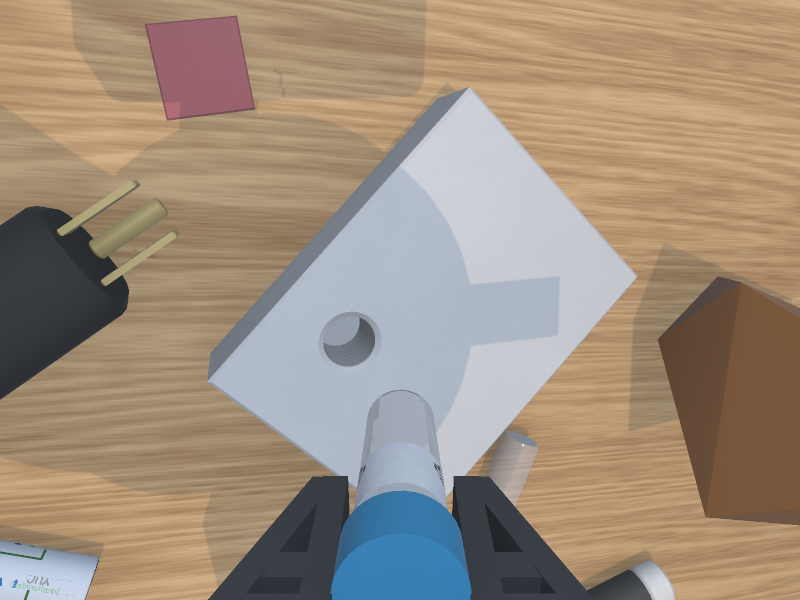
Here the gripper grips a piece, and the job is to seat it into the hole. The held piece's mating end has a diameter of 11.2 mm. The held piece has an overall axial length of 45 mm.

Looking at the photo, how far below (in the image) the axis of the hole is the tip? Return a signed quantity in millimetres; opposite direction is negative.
1.8
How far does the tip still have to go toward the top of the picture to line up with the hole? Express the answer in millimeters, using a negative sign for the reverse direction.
1.8
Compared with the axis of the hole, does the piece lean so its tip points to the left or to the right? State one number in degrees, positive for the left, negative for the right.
-15
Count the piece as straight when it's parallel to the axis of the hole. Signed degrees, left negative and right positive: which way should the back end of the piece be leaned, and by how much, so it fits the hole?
+15°
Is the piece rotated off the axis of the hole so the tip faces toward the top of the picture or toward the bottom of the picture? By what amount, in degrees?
1 degree down
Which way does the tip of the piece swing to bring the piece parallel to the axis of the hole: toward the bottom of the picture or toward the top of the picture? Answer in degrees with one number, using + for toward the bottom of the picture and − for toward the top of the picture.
-1
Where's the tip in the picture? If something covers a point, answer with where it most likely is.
(400, 419)
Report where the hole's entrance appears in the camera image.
(350, 342)
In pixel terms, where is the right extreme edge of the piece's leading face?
(430, 419)
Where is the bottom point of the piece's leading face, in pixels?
(400, 447)
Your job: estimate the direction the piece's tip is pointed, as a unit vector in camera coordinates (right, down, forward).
[0.00, -0.18, 0.98]
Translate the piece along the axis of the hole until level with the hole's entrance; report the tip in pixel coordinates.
(352, 350)
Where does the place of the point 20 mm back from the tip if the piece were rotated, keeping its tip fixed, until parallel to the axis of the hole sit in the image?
(439, 475)
